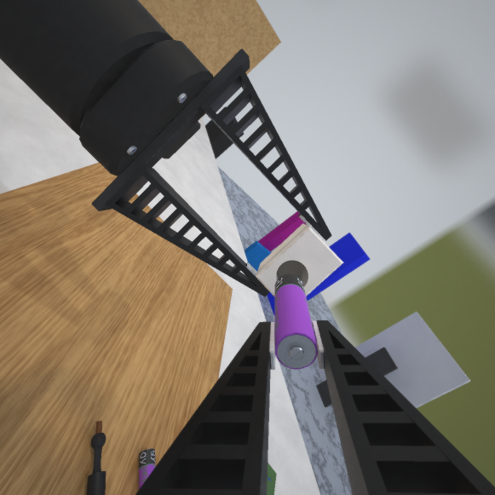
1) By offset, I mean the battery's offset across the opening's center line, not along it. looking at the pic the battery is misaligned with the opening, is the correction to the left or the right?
to the right
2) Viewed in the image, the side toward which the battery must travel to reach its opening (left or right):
Right
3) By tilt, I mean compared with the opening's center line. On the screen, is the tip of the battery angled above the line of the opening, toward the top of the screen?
Yes
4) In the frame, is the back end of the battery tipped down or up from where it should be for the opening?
down
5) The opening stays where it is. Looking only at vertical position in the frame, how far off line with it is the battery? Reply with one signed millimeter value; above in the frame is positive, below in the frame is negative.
-3.2 mm
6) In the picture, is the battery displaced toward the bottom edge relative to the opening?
Yes
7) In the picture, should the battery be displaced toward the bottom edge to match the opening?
No
